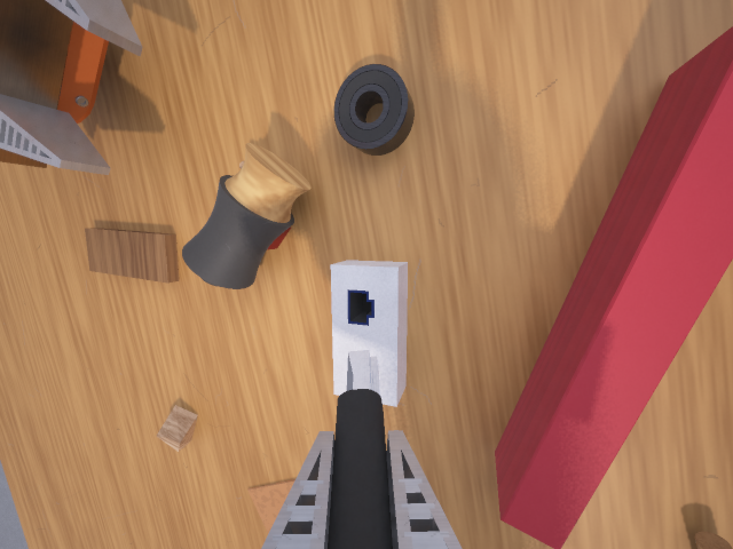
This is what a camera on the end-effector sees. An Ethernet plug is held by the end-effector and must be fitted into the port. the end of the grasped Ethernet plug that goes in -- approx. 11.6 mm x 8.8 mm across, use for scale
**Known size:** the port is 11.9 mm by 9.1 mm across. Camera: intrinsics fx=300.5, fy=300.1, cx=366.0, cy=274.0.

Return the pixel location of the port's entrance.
[358, 307]
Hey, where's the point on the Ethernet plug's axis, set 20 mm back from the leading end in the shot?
[361, 422]
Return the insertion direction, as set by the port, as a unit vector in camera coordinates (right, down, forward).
[0.34, -0.15, 0.93]
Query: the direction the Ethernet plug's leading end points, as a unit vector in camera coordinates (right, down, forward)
[-0.02, -0.58, 0.82]
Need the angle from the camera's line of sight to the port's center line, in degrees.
26
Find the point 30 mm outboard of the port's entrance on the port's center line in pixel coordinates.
[321, 333]
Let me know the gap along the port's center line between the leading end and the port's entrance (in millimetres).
20.7
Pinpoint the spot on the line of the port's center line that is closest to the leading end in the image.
[335, 323]
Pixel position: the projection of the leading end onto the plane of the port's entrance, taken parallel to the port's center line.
[379, 339]
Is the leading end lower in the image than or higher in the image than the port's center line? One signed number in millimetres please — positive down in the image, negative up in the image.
11.9
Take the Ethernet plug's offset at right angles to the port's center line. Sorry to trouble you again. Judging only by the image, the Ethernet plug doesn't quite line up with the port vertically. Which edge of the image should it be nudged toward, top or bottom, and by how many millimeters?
Top, 11.9 mm
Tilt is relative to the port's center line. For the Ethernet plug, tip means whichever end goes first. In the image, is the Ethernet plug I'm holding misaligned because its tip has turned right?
No
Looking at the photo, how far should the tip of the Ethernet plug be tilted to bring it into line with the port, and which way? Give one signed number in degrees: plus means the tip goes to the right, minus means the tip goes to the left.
19°
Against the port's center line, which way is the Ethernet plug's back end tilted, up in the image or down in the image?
Down
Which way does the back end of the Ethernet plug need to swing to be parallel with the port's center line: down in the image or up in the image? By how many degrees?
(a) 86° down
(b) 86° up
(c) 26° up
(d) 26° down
c
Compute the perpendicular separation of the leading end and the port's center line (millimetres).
14.9
